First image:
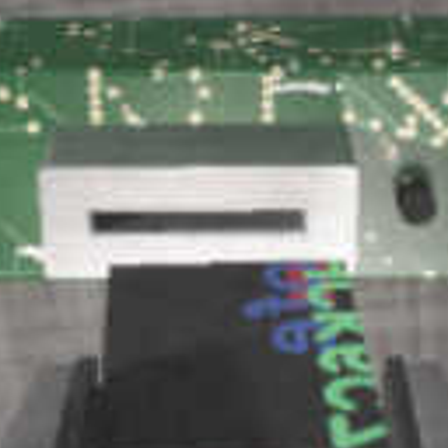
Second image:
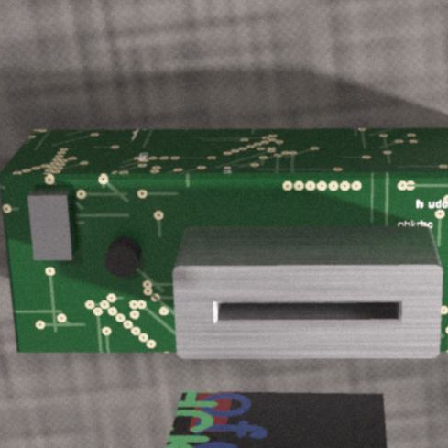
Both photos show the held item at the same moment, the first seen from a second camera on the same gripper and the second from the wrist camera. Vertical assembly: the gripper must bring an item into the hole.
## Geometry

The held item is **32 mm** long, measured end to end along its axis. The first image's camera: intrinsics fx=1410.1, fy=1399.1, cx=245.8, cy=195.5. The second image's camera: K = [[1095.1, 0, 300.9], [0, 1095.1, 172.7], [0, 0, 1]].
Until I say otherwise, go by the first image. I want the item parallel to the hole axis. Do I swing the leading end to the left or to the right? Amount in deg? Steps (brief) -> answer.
Leading end at (227, 268)
20 mm back along its center line: (236, 380)
If it were straight, that would be at (229, 369)
The difference has a component of 7.1 px to the right
At about 11.23 px/mm, that's 7.1 / 11.23 = 0.6 mm
Its tail end leans asin(0.6 / 20) = 2° that way, so its leading end points to the left
=> 2 degrees right
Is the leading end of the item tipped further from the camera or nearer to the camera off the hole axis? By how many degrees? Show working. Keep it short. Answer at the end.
If it were straight, the item would be seen about 27° from end-on
It's seen about 30° from end-on
Its tail end leans 30 - 27 = 3° further from the camera, so its leading end points nearer to the camera
=> 3 degrees nearer
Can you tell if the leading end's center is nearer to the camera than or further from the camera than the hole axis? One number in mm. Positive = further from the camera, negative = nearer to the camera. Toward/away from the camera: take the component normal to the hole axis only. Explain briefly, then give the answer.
The first image: leading end at (227, 268), hole at (199, 223)
The second image: leading end at (282, 399), hole at (307, 312)
Let g be the gap along the axis, d the offset away from the first image's camera, and s the offset to the right in the first image
s ≈ 3.0 mm
In the first image it looks 4.7 mm out along the axis: 0.42 g + 0.91 d - 0.02 s = 4.7
In the second image it looks 10.4 mm out along the axis: 0.45 g - 0.9 d = 10.4
Solving: g = 17.5 mm, d = -2.8 mm
=> -2.8
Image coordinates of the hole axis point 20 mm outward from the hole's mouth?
(197, 306)
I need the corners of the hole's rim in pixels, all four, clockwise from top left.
(91, 214), (306, 211), (306, 231), (92, 234)
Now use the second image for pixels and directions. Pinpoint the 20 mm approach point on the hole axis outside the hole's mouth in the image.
(307, 389)
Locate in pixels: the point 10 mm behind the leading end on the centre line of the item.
(277, 442)
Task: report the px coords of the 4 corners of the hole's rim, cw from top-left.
(216, 304), (399, 303), (398, 320), (217, 321)
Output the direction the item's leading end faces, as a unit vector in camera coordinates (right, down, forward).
[0.04, -0.28, 0.96]
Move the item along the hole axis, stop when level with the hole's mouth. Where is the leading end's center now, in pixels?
(285, 331)
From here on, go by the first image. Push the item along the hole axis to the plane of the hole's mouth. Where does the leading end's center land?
(225, 199)
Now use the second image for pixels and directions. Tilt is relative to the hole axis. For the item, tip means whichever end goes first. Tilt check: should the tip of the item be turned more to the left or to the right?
left
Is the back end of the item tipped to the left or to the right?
left
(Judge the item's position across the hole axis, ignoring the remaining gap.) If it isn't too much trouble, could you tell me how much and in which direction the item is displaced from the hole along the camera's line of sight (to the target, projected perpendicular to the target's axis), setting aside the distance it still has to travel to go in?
3.0 mm away from the camera
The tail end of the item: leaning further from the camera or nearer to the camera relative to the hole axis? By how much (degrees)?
3 degrees nearer
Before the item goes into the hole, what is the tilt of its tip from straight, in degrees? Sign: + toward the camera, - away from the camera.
-3°
